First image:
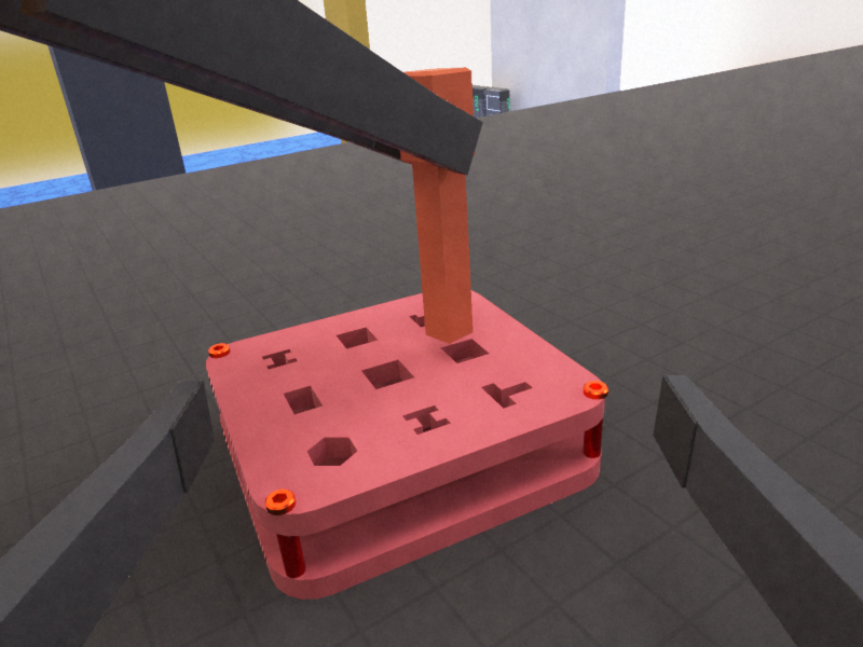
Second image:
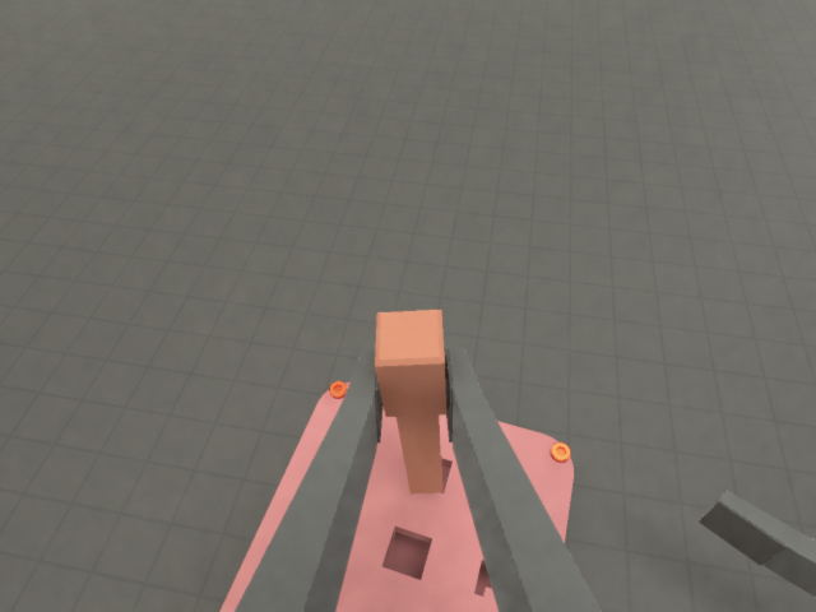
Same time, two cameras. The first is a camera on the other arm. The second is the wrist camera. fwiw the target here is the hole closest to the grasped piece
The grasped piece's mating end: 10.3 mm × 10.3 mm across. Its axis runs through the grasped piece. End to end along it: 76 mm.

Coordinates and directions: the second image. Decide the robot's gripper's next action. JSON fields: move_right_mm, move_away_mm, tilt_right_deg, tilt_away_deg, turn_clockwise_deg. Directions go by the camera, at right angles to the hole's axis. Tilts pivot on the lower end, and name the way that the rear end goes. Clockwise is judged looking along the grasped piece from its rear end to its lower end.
{"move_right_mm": 1.7, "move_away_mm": 4.5, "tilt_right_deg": 3, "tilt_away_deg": -2, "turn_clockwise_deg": 18}
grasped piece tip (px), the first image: (449,333)
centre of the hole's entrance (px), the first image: (464,350)
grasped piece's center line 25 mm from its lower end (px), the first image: (444,256)
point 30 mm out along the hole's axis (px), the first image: (460,262)
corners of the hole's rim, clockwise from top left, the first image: (440,347), (471,338), (489,353), (457,363)
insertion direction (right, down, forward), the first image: [0.07, 0.89, 0.46]
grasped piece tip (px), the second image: (426,477)
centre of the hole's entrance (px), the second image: (431,472)
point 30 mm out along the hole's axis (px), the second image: (432,434)
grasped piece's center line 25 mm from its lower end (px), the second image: (422,442)
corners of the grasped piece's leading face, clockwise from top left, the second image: (410,462), (441,461), (443,492), (410,493)
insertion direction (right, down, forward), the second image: [0.02, 0.61, 0.79]
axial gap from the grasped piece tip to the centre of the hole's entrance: 7.3 mm
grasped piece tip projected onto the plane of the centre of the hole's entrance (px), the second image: (426,485)
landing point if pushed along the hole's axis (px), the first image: (450,354)
